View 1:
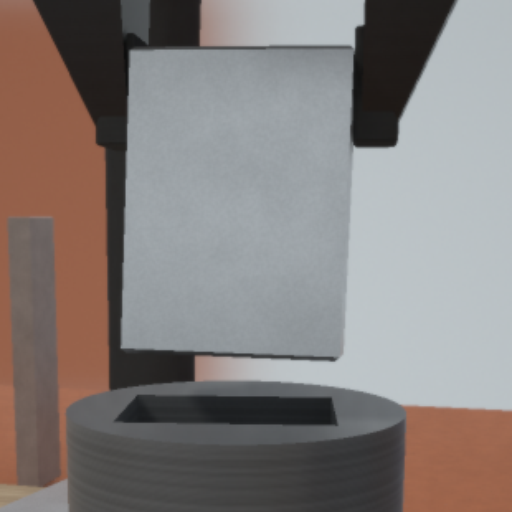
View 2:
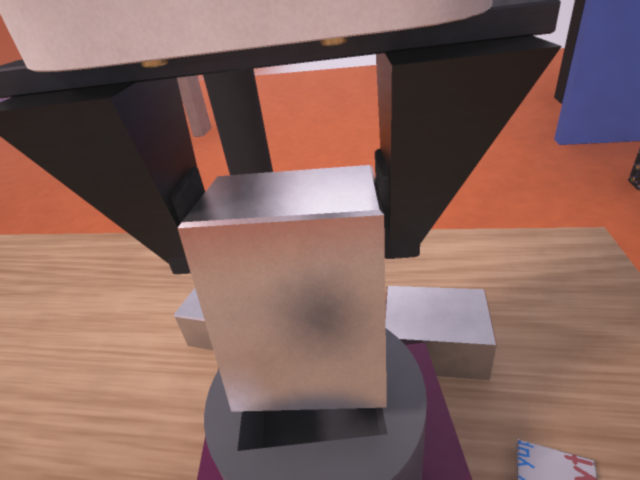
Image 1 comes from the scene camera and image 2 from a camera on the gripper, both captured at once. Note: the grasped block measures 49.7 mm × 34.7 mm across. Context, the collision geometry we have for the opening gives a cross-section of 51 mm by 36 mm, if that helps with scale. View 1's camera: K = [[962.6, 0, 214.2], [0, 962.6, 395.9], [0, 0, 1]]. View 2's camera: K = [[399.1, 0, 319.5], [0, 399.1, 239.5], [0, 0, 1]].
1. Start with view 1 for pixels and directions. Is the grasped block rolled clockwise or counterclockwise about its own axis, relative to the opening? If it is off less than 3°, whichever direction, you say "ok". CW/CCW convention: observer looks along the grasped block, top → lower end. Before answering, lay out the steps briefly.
Across its lower end, its midline runs from (142, 351) to (337, 359)
Matched to the opening, that would run from (140, 351) to (337, 359)
So it's rolled about 5° clockwise
=> Clockwise
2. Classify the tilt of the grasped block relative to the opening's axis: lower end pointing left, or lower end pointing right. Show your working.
Lower end at (238, 355)
50 mm back along its center line: (246, 145)
If it were straight, that would be at (239, 142)
The difference has a component of 7.5 px right
At about 4.24 px/mm, that's 7.5 / 4.24 = 1.8 mm
Its top leans asin(1.8 / 50) = 2° that way, so its lower end points left
=> Left
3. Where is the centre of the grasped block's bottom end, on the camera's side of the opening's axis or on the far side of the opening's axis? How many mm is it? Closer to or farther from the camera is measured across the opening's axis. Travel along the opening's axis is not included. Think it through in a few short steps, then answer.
View 1: lower end at (238, 355), opening at (229, 409)
View 2: lower end at (311, 369), opening at (310, 395)
Let g be the gap along the axis, d the offset away from view 1's camera, and s the offset to the right in view 1
s ≈ 2.1 mm
In view 1 it looks 13.1 mm out along the axis: 0.98 g + 0.19 d = 13.1
In view 2 it looks 8.2 mm out along the axis: 0.57 g + 0.82 d - 0.08 s = 8.2
Solving: g = 13.2 mm, d = 1.1 mm
=> 1.1 mm to the far side
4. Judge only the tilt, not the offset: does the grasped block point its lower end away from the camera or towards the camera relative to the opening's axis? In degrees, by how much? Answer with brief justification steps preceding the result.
If it were straight, the grasped block would be seen about 82° from end-on
It's seen about 88° from end-on
Its top leans 88 - 82 = 6° away from the camera, so its lower end points towards the camera
=> 6° towards
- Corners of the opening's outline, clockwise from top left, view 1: (137, 394), (331, 397), (338, 425), (112, 422)
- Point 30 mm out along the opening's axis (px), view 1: (229, 285)
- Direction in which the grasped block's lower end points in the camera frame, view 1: [-0.04, 1.00, 0.07]
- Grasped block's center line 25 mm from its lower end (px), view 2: (303, 314)
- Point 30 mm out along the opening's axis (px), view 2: (298, 341)
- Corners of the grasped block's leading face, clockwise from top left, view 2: (254, 340), (374, 335), (383, 406), (235, 410)
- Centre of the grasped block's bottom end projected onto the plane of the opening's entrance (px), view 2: (315, 391)
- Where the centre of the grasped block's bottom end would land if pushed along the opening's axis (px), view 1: (238, 408)
